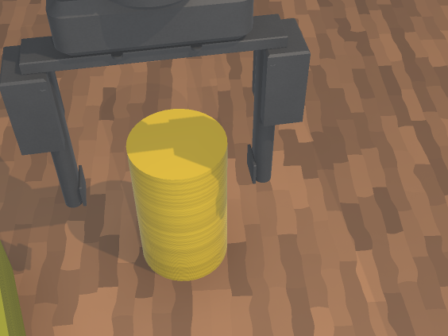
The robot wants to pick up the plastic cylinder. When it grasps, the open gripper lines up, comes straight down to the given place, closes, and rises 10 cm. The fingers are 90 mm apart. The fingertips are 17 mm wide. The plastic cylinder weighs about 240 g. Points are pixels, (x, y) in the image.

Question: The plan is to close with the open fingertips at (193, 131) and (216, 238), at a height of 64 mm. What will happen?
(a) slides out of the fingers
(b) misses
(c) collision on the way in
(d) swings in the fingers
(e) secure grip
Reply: e
